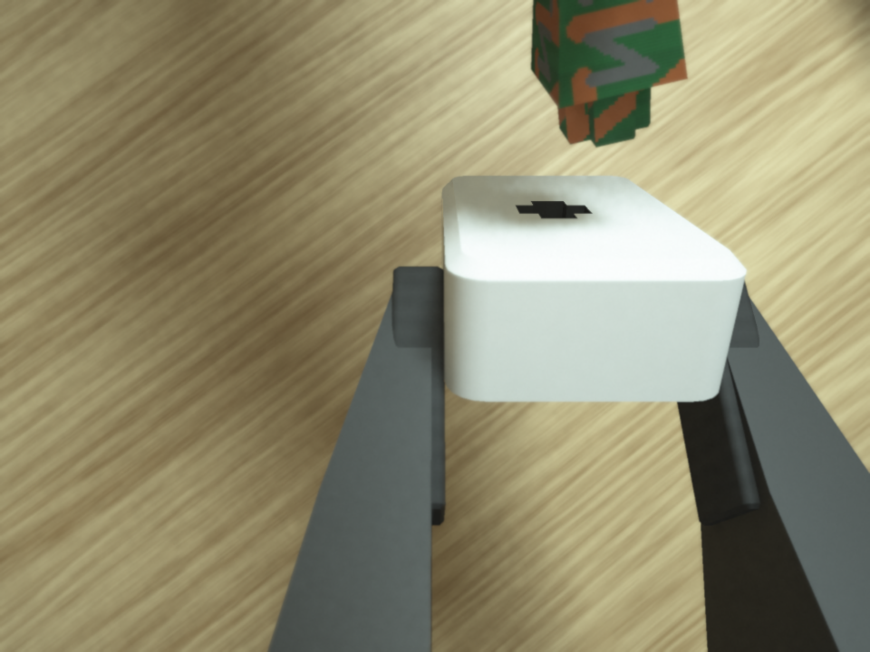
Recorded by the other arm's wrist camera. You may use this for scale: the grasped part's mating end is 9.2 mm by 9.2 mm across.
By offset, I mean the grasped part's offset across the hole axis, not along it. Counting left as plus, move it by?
5.1 mm

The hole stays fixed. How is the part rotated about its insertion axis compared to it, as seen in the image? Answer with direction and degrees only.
counterclockwise 2.2 degrees

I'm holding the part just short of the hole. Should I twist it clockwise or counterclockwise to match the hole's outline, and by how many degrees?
Clockwise, 2.2 degrees.

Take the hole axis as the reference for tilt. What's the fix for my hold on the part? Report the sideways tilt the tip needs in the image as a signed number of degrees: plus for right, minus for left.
-8.9°

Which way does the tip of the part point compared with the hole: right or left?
Right

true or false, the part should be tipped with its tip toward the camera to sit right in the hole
true

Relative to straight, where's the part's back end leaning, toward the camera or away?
It's leaning toward the camera.

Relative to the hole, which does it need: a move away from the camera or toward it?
away

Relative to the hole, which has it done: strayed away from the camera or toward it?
toward

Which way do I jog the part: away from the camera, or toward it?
away
